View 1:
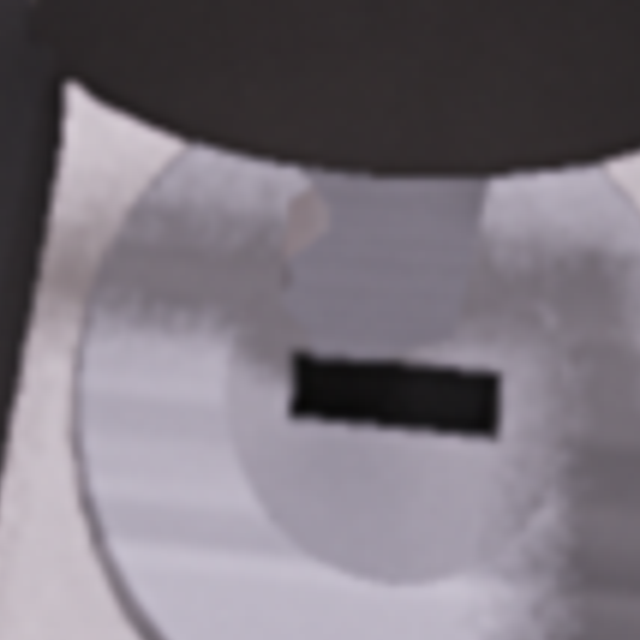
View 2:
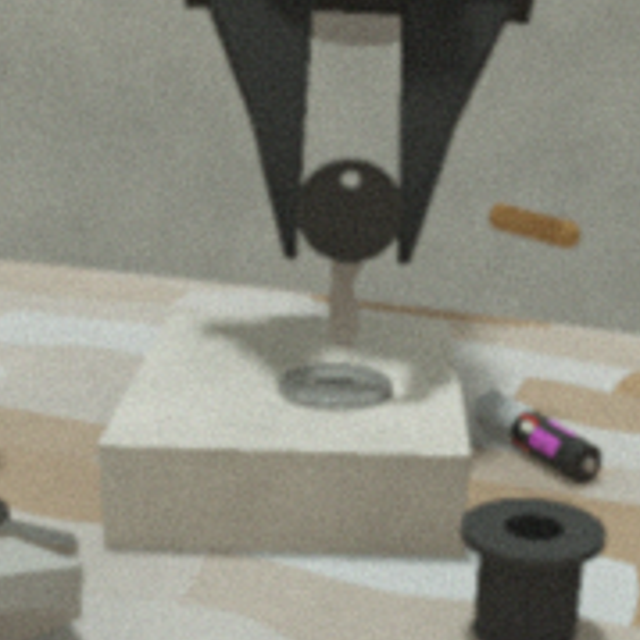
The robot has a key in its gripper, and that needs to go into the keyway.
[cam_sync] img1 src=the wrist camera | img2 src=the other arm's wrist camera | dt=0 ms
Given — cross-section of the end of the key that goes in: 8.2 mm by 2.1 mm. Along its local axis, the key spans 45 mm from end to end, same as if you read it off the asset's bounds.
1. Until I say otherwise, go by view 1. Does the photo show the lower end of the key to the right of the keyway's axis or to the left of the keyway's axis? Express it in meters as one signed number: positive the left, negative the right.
0.0025

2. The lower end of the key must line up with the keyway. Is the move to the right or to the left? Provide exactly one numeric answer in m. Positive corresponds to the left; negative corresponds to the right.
-0.0025
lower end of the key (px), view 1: [345, 328]
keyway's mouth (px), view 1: [395, 395]
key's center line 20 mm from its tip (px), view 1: [375, 140]
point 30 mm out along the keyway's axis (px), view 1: [449, 121]
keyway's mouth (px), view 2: [335, 380]
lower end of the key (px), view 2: [346, 348]
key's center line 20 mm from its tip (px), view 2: [348, 265]
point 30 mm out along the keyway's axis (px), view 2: [337, 255]
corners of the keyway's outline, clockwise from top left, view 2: [316, 377], [354, 379], [354, 382], [315, 381]
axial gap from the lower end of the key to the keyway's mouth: 0.0078 m
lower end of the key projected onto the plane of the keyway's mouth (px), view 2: [345, 380]
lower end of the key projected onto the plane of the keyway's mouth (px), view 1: [335, 390]
